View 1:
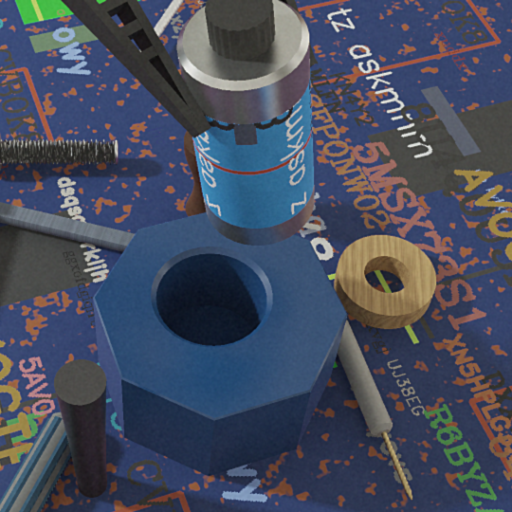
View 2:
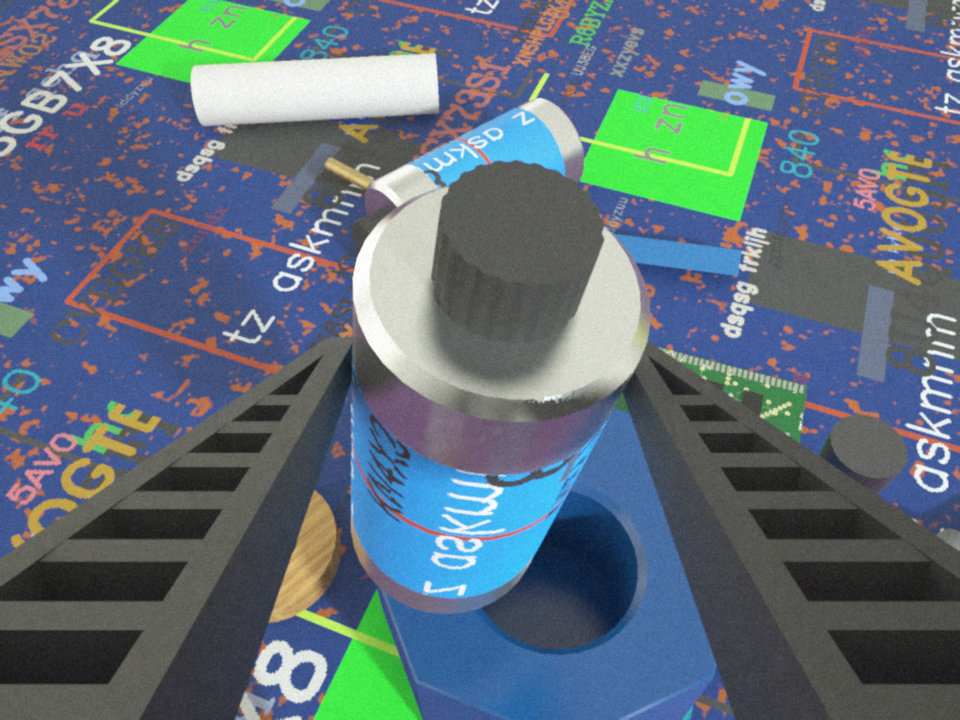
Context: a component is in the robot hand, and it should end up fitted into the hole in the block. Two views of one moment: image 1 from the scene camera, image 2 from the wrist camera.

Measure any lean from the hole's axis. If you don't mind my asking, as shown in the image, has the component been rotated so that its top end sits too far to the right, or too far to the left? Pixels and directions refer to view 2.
Its top end sits 8° too far to the right.
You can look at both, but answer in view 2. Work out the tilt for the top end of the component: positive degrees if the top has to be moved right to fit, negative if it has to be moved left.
-8°
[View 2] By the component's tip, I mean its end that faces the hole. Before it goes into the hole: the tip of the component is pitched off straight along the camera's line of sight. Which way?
Away from the lens
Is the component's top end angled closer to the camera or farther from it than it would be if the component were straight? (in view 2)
It's angled closer to the camera.
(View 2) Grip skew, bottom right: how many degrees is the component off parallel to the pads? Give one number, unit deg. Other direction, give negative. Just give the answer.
-8
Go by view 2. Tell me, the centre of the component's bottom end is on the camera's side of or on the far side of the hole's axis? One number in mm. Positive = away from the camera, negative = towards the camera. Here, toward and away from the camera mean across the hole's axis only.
-6.1
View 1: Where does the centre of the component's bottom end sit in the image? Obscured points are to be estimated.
(260, 203)
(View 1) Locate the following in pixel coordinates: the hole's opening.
(211, 295)
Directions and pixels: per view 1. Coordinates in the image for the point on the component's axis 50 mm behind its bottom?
(250, 113)
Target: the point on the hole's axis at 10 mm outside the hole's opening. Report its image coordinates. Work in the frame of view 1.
(213, 280)
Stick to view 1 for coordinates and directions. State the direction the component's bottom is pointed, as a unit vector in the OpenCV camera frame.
[0.11, 0.53, 0.84]
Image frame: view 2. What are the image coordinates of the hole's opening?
(553, 560)
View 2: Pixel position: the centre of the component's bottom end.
(444, 523)
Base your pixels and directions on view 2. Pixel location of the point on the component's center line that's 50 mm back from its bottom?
(473, 411)
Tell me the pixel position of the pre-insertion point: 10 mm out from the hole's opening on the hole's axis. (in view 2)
(556, 543)
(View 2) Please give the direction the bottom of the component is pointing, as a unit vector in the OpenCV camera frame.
[-0.14, 0.55, 0.83]
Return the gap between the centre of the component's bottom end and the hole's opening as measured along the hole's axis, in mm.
30.9 mm
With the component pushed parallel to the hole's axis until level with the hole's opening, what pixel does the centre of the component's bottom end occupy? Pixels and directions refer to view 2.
(449, 578)
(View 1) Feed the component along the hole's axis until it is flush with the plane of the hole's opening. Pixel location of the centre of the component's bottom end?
(253, 253)
